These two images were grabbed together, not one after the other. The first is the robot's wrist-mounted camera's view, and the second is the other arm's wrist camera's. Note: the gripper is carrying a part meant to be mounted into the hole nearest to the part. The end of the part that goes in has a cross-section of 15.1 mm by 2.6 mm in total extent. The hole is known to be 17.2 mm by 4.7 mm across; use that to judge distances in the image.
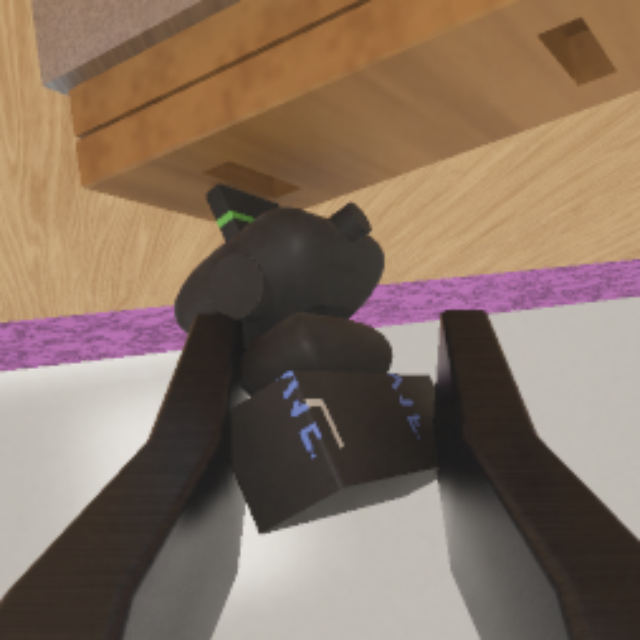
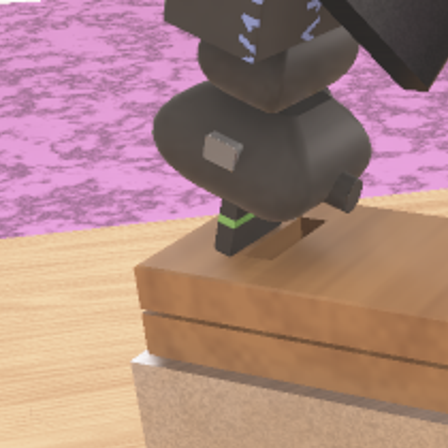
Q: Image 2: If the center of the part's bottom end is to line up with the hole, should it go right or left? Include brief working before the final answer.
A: Tip at (249, 237), hole at (286, 237)
Gap along the axis ≈ 0.6 mm
Pushed straight in, it lands at (249, 241)
Its miss has a component of 37.4 px left
Scale that way ≈ 6.91 px/mm
Offset = 37.4 / 6.91 = 5.4 mm
=> Right
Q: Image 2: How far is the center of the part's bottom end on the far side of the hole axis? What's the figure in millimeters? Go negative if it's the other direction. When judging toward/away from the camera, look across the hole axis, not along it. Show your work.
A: Image 2: tip at (249, 237), hole at (286, 237)
Image 1: tip at (243, 199), hole at (254, 180)
Let g be the gap along the axis, d the offset away from image 2's camera, and s the offset to the right in image 2
s ≈ -5.4 mm
In image 2 it looks 0.3 mm out along the axis: 0.94 g + 0.34 d + 0.01 s = 0.3
In image 1 it looks -1.9 mm across the axis (right is positive): -0.9 d + 0.44 s = -1.9
Solving: g = 0.6 mm, d = -0.5 mm
=> -0.5
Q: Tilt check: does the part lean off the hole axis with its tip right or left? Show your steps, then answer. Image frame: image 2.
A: Tip at (249, 237)
30 mm back along its center line: (286, 21)
If it were straight, that would be at (224, 4)
The difference has a component of 60.2 px right
At about 7.88 px/mm, that's 60.2 / 7.88 = 7.6 mm
Its tail end leans asin(7.6 / 30) = 15° that way, so its tip points left
=> Left
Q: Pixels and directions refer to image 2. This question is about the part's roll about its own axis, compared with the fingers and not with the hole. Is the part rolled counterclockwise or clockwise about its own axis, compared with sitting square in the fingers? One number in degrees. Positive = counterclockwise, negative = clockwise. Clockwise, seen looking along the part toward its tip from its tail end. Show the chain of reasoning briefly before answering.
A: Across its tip, its midline runs from (241, 233) to (256, 240)
Square in the fingers, that would run from (245, 232) to (252, 241)
So it's rolled about 32° counterclockwise
=> 32
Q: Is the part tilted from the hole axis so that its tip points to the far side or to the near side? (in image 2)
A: Far side
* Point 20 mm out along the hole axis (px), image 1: (278, 325)
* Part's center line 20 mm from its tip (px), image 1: (300, 321)
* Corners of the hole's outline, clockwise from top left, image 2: (242, 255), (300, 216), (327, 220), (271, 260)
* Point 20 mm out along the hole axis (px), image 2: (274, 90)
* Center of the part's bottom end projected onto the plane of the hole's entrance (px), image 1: (243, 195)
